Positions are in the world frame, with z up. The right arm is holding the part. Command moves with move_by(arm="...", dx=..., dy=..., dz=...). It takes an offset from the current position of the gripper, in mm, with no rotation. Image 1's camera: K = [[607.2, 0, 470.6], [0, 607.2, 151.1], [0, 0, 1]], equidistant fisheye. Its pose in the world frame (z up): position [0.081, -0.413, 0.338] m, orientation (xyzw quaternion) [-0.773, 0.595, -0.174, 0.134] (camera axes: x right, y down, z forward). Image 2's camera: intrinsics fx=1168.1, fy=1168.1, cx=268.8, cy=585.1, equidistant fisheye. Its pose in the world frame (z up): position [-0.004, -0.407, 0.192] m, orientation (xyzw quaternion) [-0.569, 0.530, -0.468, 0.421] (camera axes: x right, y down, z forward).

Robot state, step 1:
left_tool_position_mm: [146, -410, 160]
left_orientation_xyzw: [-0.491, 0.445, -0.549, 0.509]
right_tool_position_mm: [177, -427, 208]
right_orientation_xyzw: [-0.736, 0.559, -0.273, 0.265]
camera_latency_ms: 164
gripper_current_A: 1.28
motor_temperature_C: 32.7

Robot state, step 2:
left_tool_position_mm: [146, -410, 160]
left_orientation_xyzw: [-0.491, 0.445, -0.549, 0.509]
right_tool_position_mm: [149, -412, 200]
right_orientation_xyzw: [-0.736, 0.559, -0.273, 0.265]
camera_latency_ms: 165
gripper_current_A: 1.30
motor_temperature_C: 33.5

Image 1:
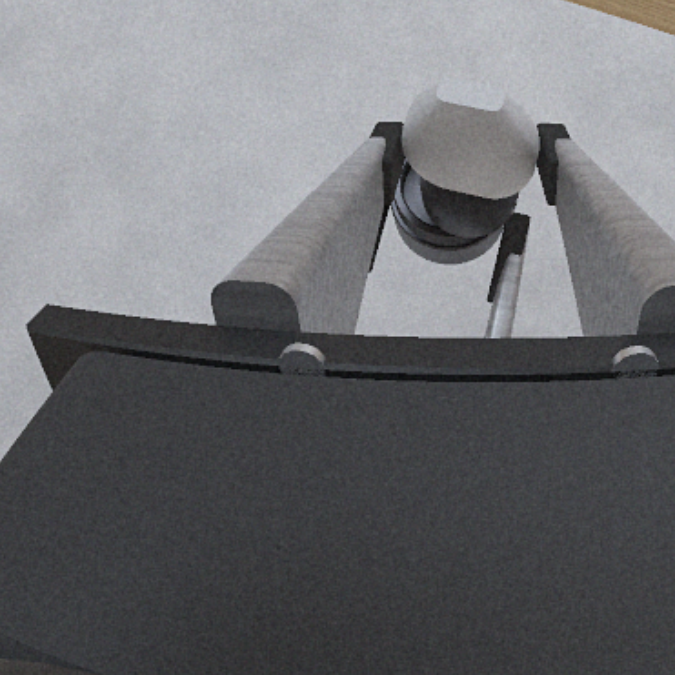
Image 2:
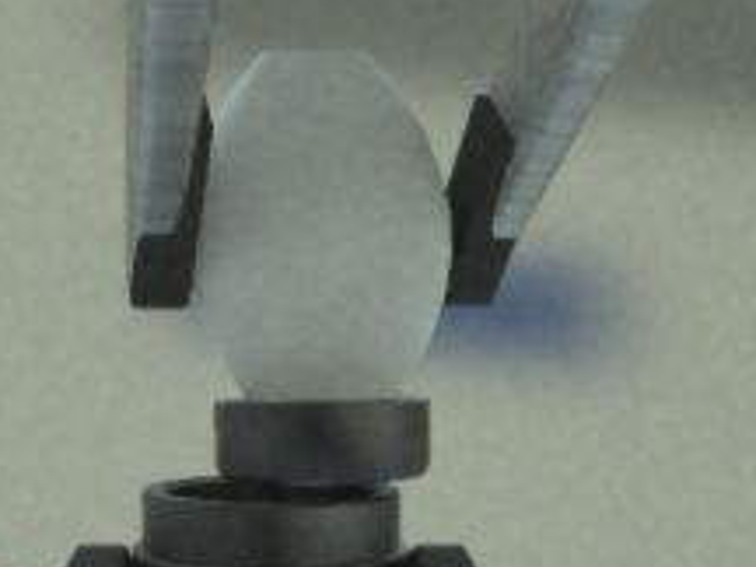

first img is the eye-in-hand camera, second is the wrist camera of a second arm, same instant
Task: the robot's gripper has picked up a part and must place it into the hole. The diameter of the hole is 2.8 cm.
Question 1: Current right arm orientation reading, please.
[-0.736, 0.559, -0.273, 0.265]
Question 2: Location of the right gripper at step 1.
[177, -427, 208]
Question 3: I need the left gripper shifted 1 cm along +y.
move_by(arm="left", dx=0, dy=10, dz=0)
